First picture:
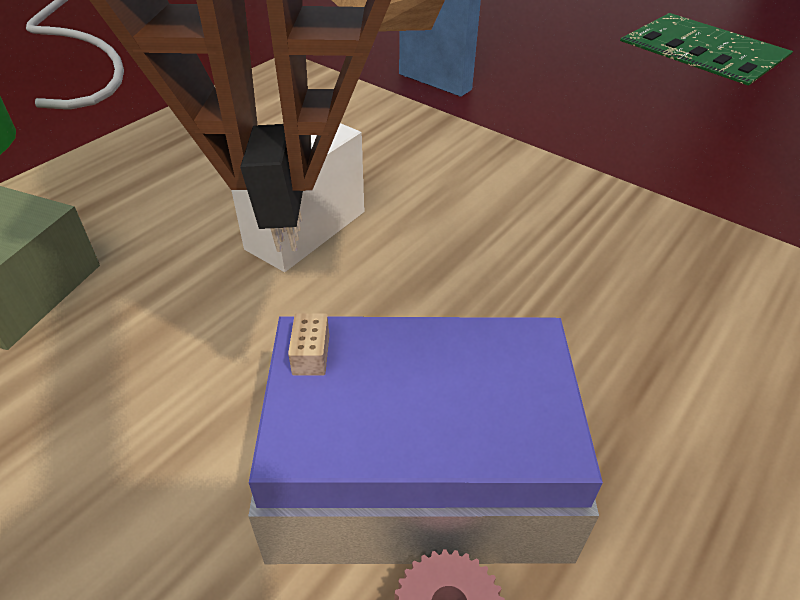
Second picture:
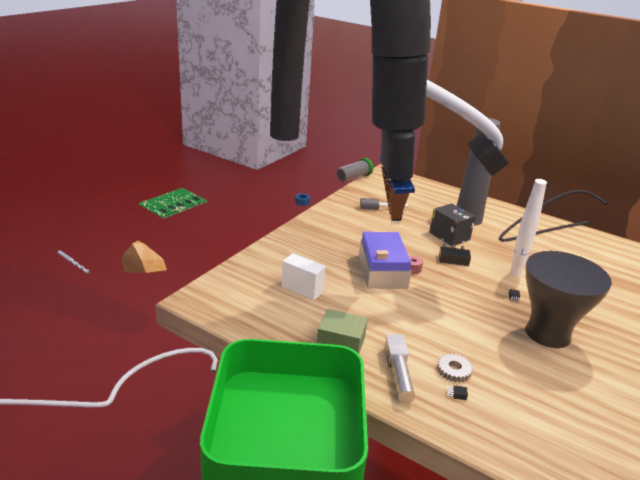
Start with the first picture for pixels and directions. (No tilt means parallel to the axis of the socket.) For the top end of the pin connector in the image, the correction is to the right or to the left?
right
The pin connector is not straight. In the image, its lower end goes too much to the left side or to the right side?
right
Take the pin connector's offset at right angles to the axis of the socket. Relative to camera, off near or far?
Near
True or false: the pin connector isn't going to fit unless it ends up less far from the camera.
False
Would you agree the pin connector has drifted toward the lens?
Yes
